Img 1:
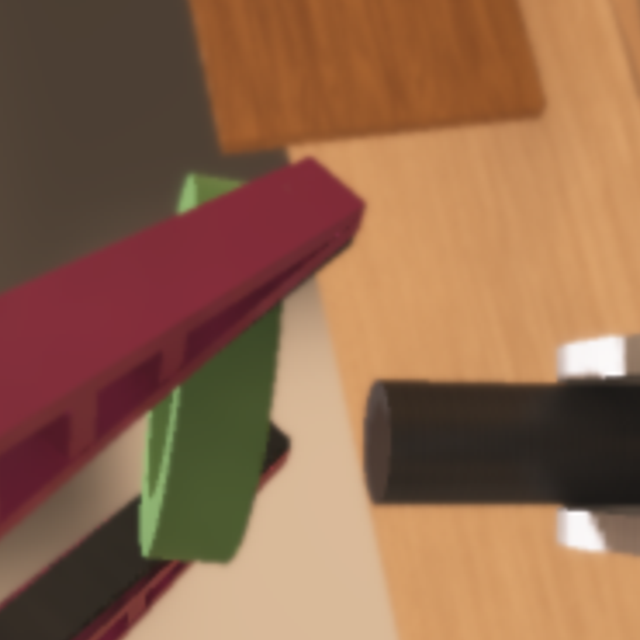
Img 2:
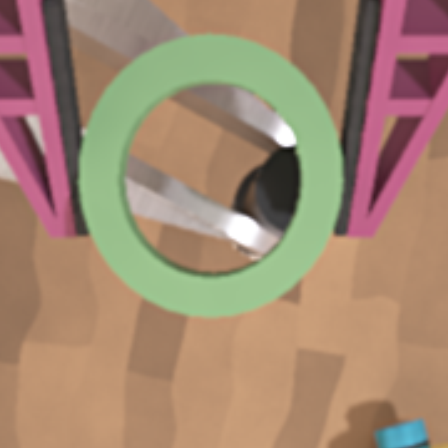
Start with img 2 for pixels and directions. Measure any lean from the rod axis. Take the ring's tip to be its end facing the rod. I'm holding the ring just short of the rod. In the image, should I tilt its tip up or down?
Down
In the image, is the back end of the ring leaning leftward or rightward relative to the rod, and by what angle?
Leftward, 3°
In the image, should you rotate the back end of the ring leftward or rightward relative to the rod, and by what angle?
Rightward, 3°
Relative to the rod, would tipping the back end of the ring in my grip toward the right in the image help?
Yes
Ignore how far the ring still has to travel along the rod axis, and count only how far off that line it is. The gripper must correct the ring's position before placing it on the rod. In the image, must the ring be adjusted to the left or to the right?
To the right
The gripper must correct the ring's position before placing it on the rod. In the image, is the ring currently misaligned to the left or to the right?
To the left
